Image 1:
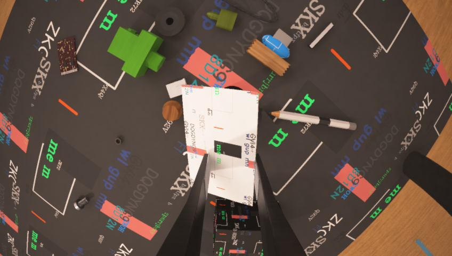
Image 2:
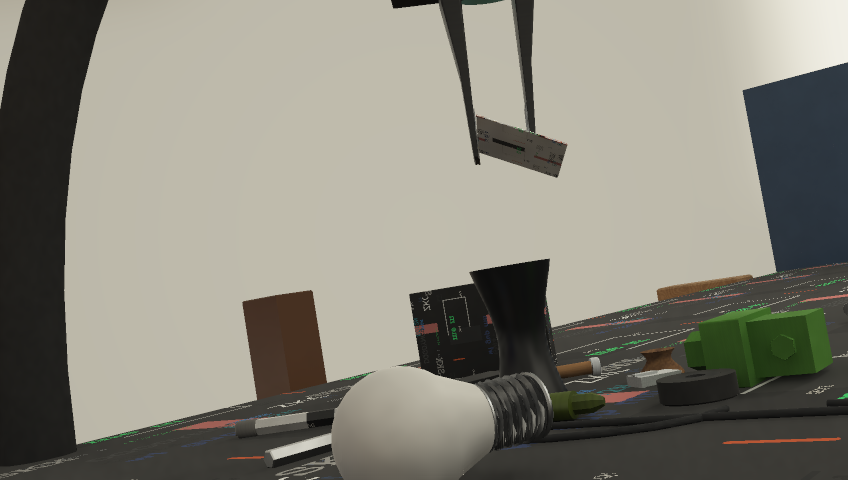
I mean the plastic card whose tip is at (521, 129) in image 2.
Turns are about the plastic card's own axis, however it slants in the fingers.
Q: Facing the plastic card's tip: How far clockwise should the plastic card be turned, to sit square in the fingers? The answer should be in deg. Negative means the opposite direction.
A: -25

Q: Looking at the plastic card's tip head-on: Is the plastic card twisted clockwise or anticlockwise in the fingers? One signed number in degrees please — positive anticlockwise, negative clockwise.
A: -25

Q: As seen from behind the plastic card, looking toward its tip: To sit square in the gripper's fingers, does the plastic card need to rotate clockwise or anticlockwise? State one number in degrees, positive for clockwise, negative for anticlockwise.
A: 25

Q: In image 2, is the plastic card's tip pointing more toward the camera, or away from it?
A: toward
